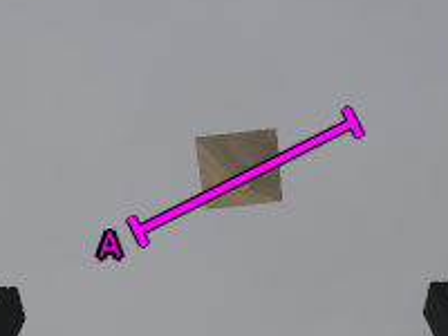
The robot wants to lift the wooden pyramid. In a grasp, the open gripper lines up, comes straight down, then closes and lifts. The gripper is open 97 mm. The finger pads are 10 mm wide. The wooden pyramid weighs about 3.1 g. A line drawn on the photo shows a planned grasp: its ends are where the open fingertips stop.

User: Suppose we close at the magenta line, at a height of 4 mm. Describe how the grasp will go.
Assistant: It slips out of the fingers as they lift.
